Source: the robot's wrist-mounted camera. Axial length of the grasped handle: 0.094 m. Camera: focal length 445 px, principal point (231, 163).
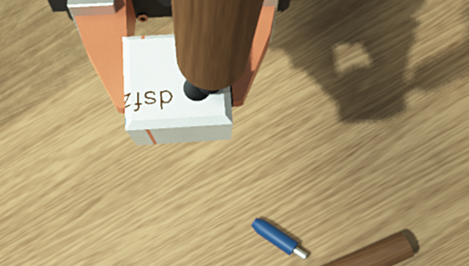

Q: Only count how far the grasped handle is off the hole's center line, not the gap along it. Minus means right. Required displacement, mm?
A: 4.2 mm
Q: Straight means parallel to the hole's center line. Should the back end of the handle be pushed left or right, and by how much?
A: Left, 3°
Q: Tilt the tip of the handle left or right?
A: Right
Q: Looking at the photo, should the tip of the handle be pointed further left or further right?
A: It should be pointed further right.
